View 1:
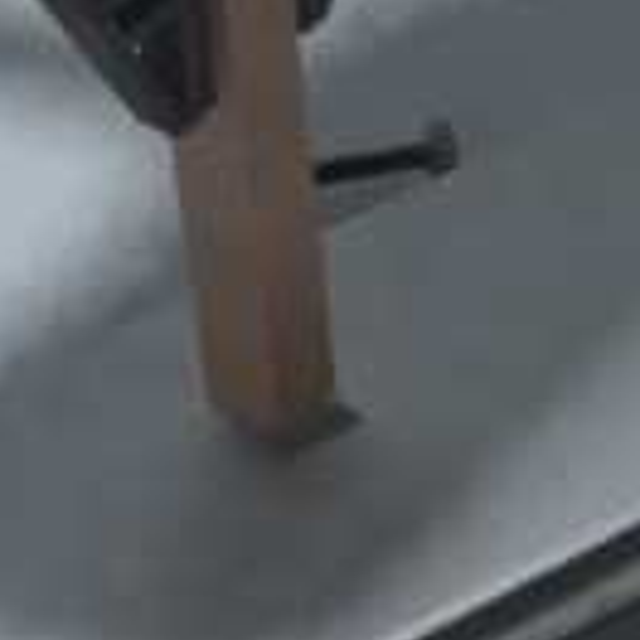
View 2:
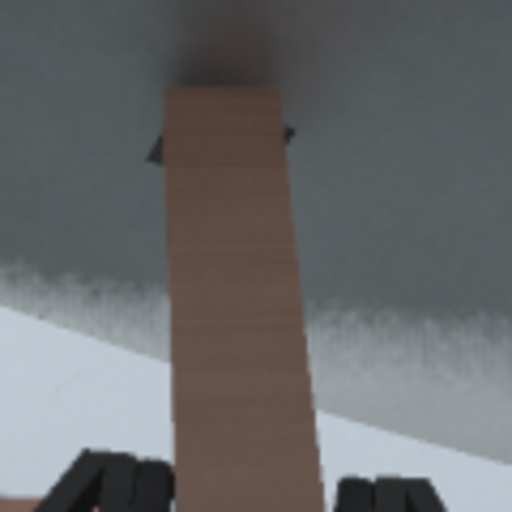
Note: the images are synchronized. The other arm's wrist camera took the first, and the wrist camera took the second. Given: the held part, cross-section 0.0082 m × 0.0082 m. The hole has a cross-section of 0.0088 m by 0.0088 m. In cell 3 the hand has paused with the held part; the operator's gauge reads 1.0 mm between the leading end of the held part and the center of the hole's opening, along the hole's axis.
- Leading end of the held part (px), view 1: x=272, y=398
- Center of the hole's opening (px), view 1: x=298, y=417
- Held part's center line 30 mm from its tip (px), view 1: x=232, y=81
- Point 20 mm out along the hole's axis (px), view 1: x=262, y=233
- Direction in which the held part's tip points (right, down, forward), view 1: [0.07, 0.75, 0.66]
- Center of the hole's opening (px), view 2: x=220, y=145
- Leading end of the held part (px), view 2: x=220, y=129
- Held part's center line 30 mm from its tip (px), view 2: x=243, y=468
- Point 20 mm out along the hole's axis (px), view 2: x=189, y=362
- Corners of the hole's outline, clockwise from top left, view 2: x=187, y=88, x=297, y=130, x=250, y=198, x=145, y=159
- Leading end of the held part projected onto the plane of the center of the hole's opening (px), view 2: x=221, y=119
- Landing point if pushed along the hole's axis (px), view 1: x=274, y=407
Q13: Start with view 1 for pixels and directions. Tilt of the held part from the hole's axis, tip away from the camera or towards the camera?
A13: Towards
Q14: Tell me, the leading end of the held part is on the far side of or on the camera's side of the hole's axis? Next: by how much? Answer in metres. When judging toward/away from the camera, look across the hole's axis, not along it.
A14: Far side, 0.0020 m
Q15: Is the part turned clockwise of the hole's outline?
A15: No.
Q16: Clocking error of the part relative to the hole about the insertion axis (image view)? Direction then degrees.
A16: CCW 22 deg
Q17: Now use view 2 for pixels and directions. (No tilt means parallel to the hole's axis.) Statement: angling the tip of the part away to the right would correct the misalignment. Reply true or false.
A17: true
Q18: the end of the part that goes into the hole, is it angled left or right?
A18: left
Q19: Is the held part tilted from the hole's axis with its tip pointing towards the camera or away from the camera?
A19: Away
